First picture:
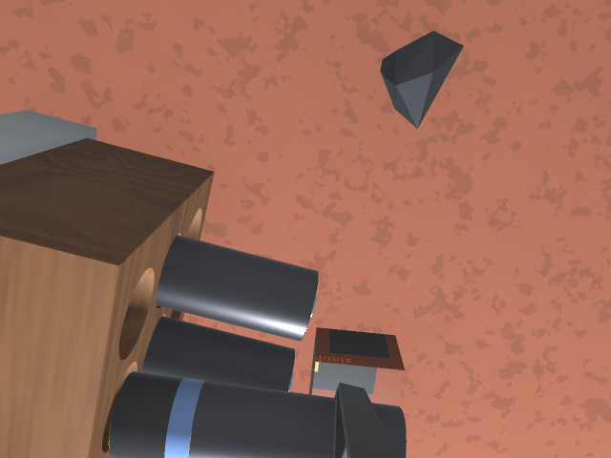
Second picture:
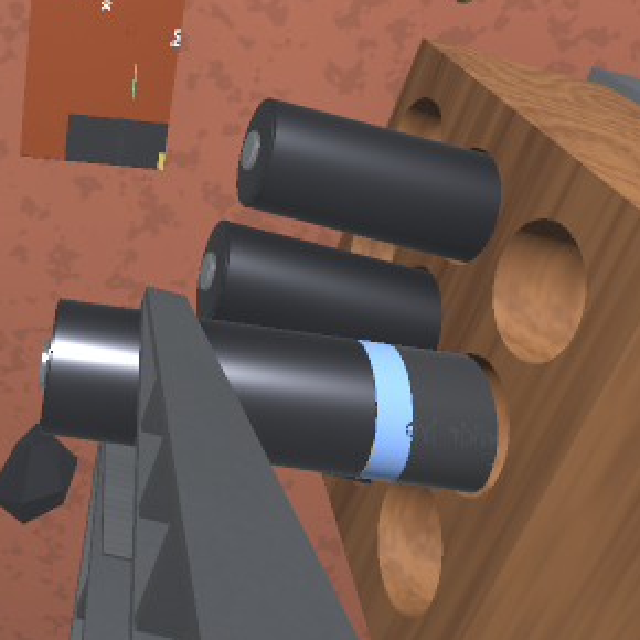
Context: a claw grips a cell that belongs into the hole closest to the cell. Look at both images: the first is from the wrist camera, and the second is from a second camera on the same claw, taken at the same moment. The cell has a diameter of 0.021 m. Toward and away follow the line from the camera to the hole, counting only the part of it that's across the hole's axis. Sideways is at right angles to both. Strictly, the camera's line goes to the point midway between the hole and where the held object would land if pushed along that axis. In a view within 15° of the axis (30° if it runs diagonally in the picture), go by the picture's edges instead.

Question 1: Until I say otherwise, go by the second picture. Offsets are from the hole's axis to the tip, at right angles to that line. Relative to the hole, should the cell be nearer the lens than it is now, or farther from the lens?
Farther

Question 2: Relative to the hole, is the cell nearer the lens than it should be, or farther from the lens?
Nearer

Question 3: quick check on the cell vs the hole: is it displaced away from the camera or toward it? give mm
toward the camera, 2 mm

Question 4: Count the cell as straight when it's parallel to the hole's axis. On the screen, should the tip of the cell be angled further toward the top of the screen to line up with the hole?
No

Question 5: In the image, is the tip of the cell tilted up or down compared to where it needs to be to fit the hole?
up

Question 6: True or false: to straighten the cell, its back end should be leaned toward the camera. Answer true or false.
true

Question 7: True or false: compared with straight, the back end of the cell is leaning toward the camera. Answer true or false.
false

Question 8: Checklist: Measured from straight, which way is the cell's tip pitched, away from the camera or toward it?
The tip is pitched 4° toward the camera.
